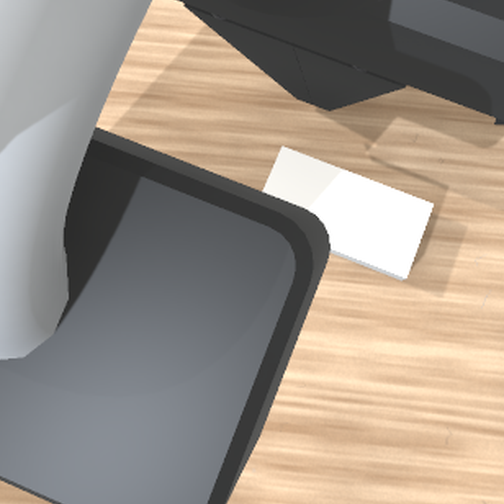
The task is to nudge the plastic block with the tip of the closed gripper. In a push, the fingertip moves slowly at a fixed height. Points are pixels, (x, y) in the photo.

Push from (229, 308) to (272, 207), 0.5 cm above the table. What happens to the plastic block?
It slides, and turns clockwise by about 20° (seen from above).
